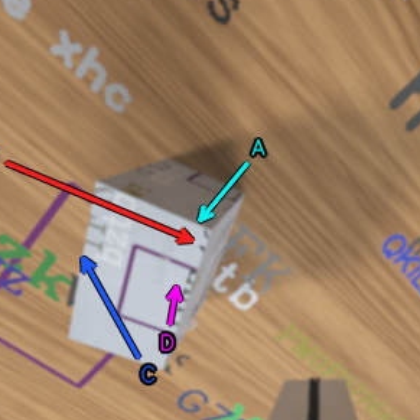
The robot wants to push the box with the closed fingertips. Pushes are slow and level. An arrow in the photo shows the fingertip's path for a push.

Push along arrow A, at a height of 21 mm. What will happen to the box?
It slides along with almost no turn.
